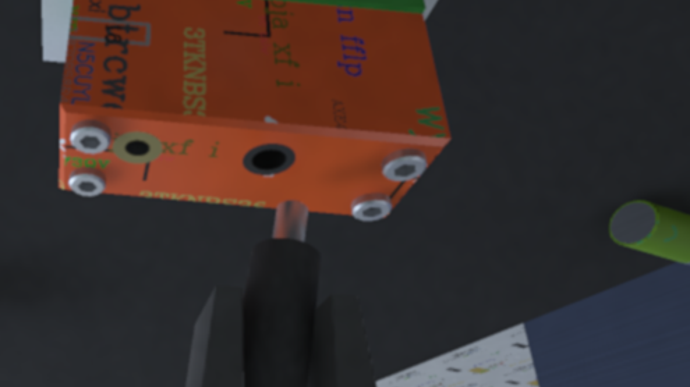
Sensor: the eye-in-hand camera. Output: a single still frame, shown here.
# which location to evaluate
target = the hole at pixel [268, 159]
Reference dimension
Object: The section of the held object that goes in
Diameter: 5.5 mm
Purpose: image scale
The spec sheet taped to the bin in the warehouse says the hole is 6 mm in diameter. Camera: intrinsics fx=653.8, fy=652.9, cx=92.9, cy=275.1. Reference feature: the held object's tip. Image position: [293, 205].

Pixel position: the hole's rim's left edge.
[251, 161]

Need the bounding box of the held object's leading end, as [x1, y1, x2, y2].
[282, 199, 303, 212]

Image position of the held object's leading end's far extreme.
[293, 212]

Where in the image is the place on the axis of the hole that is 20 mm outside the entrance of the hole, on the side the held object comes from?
[275, 259]

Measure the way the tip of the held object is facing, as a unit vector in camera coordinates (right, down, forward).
[0.25, -0.86, 0.45]

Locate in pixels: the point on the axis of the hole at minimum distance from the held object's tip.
[270, 179]

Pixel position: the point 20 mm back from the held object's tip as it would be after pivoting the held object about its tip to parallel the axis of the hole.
[300, 304]

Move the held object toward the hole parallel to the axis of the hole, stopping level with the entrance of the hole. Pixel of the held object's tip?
[291, 186]

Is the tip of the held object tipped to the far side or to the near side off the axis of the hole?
Far side

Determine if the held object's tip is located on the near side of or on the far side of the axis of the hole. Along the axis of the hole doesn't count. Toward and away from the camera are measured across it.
Far side

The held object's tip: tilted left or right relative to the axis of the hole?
Right

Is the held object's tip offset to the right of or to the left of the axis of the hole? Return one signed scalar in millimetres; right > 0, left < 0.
4
